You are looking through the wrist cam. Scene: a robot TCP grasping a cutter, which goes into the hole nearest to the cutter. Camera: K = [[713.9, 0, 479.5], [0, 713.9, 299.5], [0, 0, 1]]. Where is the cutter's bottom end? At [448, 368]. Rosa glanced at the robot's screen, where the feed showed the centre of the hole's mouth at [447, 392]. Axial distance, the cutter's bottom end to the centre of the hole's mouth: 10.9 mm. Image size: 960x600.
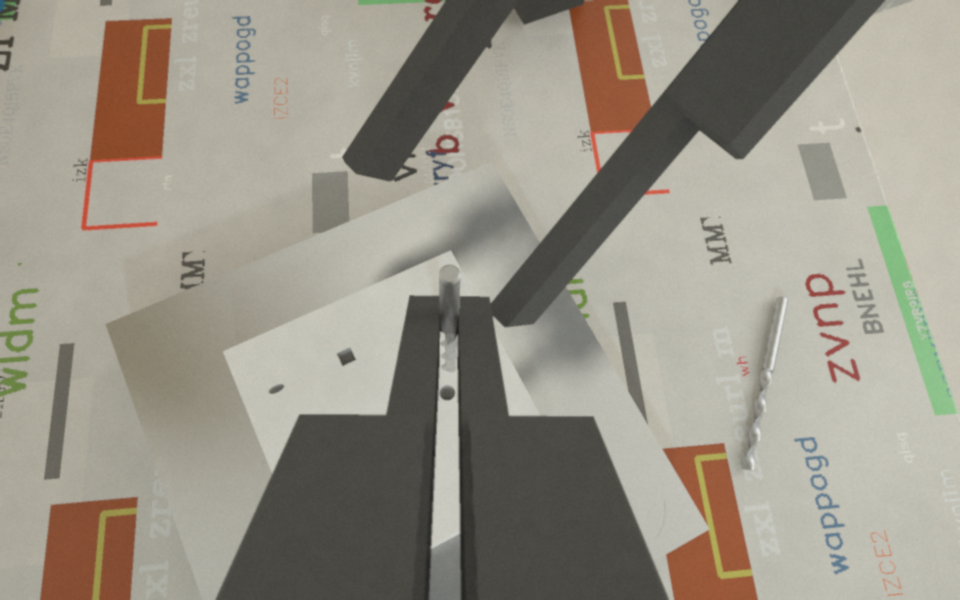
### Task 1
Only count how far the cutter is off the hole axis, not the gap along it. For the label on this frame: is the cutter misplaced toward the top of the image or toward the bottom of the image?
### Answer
Top
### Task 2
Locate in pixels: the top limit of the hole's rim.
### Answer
[447, 385]
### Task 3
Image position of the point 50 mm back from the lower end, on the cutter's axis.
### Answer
[449, 295]
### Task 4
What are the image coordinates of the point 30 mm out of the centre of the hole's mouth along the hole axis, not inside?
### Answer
[447, 360]
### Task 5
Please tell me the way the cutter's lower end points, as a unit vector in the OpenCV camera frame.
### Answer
[-0.05, 0.36, 0.93]
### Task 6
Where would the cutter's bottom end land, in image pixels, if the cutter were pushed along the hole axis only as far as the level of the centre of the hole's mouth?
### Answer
[448, 379]
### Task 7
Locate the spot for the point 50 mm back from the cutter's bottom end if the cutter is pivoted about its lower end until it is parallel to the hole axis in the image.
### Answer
[449, 295]
